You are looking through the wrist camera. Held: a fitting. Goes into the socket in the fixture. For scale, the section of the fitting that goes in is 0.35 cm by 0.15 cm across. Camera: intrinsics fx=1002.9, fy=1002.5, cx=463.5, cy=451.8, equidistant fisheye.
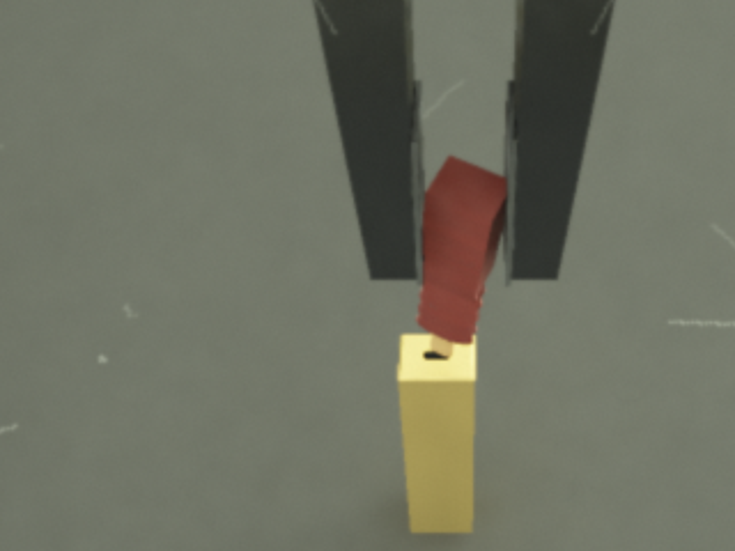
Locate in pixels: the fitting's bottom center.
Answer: [441, 349]

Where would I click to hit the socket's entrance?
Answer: [436, 355]

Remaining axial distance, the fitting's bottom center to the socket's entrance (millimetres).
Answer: 2.9 mm

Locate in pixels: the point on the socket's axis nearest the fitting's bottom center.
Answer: [436, 341]

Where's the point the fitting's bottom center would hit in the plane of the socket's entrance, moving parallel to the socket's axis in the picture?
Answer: [441, 362]

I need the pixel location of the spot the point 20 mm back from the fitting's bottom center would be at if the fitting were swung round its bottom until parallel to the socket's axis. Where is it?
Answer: [438, 240]

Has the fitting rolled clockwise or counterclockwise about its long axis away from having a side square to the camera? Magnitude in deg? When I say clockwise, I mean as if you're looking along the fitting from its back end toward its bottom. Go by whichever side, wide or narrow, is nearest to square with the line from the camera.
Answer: Hard to tell from this view: somewhere between 39.0° clockwise and 10.0° clockwise. I'd look again from closer, or from another side.

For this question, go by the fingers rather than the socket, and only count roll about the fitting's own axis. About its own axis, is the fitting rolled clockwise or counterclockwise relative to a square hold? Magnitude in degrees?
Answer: Unclear from this view: probably between 44.0° clockwise and 15.0° clockwise. I'd look again from closer, or from another side.

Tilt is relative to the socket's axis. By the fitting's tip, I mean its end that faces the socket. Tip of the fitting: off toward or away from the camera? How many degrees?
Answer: Away, 11.8°

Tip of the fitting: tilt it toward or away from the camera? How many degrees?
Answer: Toward, 11.8°

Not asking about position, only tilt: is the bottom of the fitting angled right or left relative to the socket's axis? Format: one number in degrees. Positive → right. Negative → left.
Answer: -5.7

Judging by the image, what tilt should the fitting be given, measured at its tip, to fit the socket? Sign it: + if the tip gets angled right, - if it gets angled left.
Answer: 5.7°

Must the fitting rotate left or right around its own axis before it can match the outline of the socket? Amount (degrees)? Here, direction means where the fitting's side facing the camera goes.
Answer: Hard to tell from this view: probably between 19.0° right and 47.0° right. I'd look again from closer, or from another side.

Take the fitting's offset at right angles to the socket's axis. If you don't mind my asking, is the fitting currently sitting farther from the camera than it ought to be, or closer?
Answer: closer

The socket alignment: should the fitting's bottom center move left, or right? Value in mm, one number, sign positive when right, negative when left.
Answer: -0.7

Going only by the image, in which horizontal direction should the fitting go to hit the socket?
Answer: Leftward

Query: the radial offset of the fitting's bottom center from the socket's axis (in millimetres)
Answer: 1.6 mm
